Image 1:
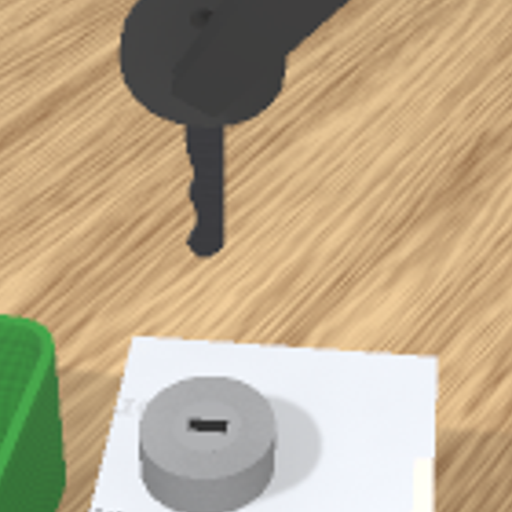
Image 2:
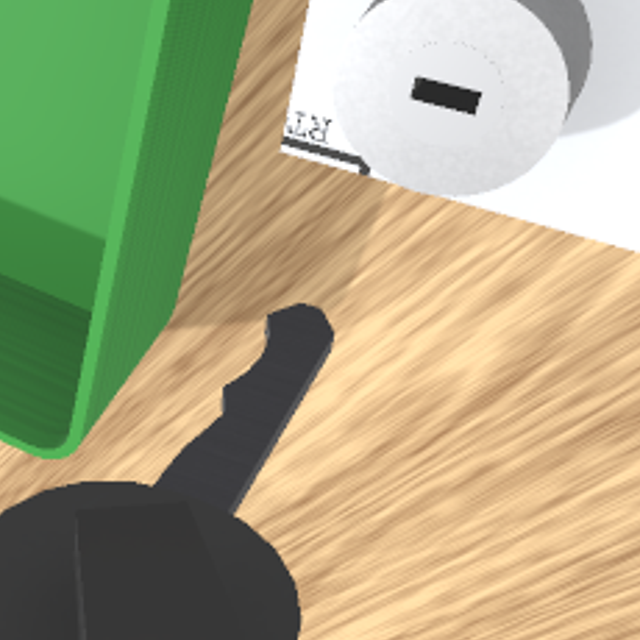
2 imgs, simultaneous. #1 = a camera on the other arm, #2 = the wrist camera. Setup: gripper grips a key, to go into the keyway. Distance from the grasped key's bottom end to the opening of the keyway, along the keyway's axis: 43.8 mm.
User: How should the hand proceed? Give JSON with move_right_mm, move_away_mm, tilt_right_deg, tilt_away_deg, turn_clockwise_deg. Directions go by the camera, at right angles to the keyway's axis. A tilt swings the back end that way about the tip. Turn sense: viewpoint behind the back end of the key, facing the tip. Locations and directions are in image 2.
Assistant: {"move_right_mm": 0.0, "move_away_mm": -0.1, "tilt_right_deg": 0, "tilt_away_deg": 1, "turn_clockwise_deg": 3}
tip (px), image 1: (205, 254)
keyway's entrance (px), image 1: (207, 425)
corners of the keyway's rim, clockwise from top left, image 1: (189, 418), (228, 421), (226, 432), (186, 430)
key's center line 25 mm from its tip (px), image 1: (204, 140)
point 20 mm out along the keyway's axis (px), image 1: (206, 351)
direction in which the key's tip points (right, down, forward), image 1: [-0.08, 0.82, 0.57]
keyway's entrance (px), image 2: (445, 95)
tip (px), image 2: (309, 314)
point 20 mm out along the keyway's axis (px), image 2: (389, 185)
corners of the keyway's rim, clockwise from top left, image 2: (416, 75), (482, 92), (475, 115), (409, 98)
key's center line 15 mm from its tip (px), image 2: (250, 408)
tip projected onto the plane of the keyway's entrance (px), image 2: (444, 95)
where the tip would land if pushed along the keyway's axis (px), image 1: (207, 426)
